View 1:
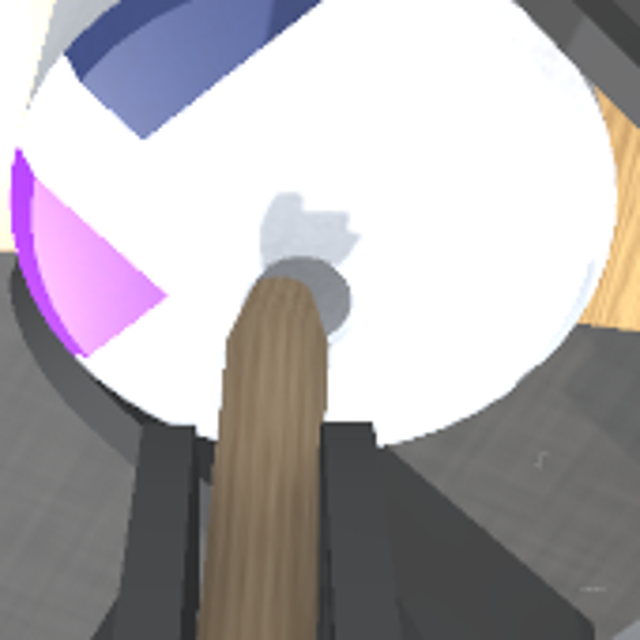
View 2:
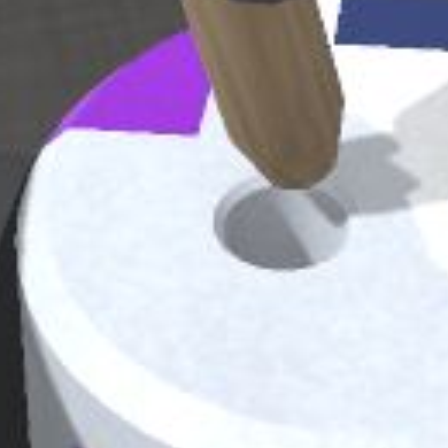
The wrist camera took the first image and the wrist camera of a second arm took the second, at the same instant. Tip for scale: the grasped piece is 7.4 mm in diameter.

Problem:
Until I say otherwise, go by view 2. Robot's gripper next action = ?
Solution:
Tilt the grasped piece's rear end 13° to the right and 8° further from the camera, pivoting on its leading end. Shift the grasped piece 1 mm to the left and 3 mm nearer to the camera. Then guide it straight in.
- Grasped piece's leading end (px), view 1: (281, 297)
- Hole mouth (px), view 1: (300, 305)
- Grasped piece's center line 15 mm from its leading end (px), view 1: (268, 474)
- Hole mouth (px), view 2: (286, 218)
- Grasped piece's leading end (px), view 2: (300, 160)
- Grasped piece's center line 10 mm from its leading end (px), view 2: (264, 44)
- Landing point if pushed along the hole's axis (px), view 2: (299, 188)
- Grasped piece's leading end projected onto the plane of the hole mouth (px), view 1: (281, 279)
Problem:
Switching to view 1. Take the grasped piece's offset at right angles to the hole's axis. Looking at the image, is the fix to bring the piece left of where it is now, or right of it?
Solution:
The fix is to bring it right.
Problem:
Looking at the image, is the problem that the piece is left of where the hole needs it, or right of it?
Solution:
It's left of it.
